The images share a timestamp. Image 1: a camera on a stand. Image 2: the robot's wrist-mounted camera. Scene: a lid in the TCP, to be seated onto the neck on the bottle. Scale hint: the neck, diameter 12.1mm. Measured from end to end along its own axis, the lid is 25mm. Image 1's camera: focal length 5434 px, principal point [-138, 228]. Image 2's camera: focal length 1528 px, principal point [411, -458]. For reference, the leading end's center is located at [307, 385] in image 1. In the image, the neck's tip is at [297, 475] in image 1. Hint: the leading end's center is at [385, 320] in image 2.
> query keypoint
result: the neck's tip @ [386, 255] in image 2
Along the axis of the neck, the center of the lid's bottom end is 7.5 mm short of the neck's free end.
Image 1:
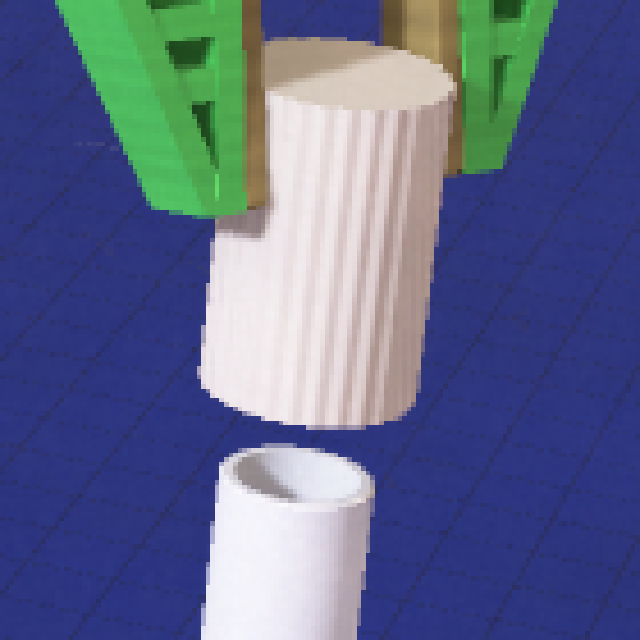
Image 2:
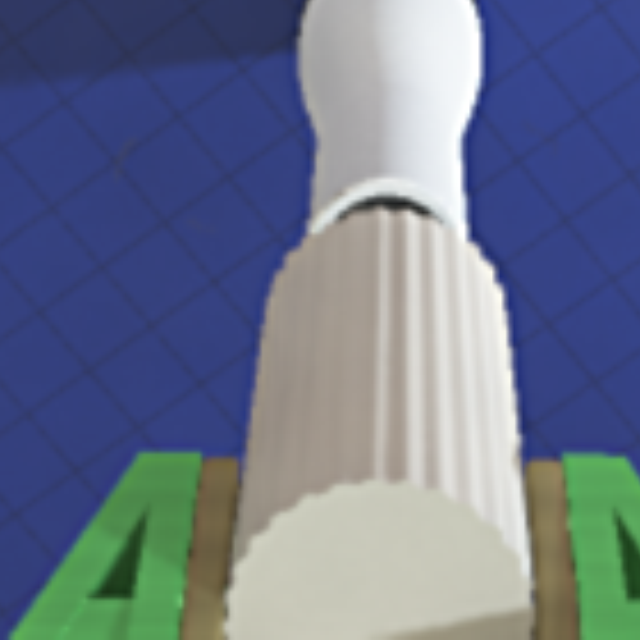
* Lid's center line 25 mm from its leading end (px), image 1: [343, 79]
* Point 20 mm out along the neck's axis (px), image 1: [325, 234]
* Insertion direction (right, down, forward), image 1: [-0.08, 0.93, 0.35]
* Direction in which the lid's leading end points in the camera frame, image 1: [-0.08, 0.93, 0.35]
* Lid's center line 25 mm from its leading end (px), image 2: [380, 614]
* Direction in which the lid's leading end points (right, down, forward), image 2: [-0.01, -0.13, 0.99]
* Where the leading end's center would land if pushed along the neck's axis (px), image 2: [386, 256]
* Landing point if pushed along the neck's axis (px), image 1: [297, 475]
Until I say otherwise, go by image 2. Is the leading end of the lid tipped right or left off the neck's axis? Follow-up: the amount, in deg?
0°
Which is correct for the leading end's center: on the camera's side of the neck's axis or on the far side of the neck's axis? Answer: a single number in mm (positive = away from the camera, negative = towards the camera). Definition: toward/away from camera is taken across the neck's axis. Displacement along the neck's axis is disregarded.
0.0
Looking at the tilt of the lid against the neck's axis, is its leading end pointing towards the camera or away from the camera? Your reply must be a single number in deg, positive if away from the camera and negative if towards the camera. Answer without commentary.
0
